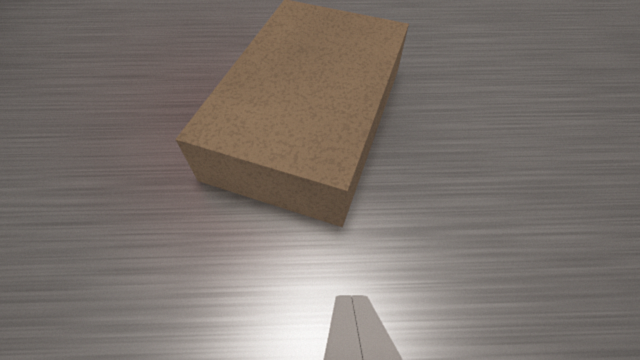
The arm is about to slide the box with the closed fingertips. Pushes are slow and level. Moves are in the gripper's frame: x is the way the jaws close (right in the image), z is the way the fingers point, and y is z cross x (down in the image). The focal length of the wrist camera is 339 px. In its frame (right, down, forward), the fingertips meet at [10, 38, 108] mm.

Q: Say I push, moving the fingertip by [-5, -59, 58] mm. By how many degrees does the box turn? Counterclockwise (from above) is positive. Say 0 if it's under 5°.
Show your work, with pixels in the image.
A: The push goes from [350, 300] to [330, 113].
In the image, it goes mostly up.
The center of mass is at [309, 97].
The push's line passes right of the center of mass.
Pushing up, right of the center of mass, turns it counterclockwise.
Answer: 9
